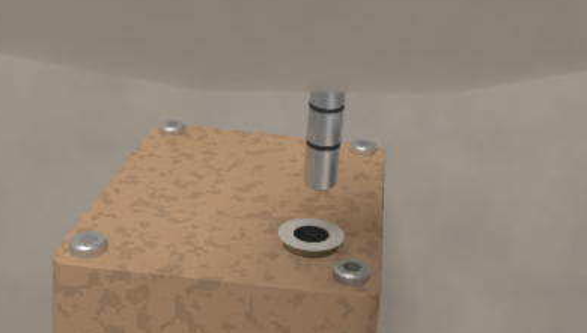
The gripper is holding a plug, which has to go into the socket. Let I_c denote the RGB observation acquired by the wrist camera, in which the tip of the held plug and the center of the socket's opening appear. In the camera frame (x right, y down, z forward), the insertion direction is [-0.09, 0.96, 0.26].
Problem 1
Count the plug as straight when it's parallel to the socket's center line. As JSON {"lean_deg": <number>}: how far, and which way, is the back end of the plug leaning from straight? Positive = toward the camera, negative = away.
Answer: {"lean_deg": 8}
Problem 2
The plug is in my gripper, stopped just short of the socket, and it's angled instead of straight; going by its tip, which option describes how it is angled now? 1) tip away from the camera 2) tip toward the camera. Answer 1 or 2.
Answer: 1
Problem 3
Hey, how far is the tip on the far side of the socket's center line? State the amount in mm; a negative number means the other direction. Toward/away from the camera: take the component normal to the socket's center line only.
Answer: -1.1
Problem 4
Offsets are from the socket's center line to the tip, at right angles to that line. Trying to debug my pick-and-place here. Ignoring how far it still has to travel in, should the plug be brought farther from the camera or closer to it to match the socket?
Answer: Farther
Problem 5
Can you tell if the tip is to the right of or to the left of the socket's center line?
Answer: Right
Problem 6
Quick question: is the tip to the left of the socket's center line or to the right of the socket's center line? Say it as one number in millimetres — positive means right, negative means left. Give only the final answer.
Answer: +0.8
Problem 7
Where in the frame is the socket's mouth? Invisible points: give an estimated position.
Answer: (311, 234)
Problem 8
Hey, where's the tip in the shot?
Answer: (319, 184)
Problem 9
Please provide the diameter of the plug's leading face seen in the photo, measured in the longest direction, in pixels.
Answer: 24
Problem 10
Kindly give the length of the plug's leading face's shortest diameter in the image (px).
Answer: 13
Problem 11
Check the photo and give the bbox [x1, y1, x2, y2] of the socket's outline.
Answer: [293, 225, 329, 243]
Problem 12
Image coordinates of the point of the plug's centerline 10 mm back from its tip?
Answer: (323, 137)
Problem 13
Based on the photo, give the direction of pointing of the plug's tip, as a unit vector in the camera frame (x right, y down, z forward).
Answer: [-0.09, 0.92, 0.39]
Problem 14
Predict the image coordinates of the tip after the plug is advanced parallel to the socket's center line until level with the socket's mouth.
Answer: (315, 237)
